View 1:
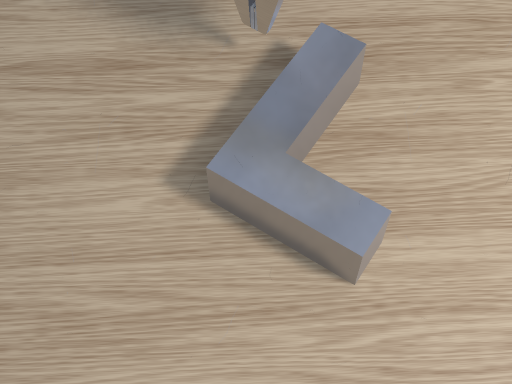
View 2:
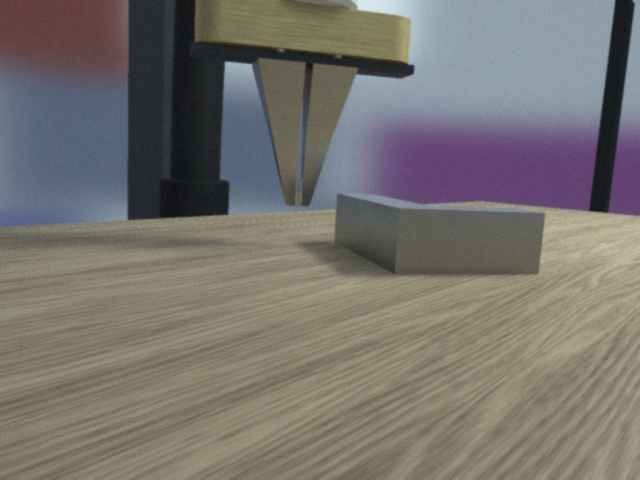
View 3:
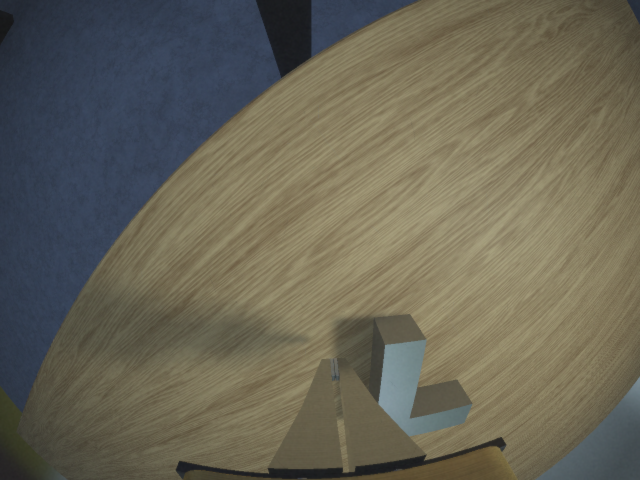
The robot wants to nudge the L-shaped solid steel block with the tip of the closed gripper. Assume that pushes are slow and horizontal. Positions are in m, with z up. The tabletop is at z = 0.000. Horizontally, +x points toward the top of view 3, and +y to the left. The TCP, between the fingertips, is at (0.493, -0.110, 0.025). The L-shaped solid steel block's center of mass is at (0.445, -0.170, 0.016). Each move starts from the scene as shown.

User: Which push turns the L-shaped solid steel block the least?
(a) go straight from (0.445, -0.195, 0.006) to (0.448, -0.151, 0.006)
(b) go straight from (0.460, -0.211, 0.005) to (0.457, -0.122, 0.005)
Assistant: (a)
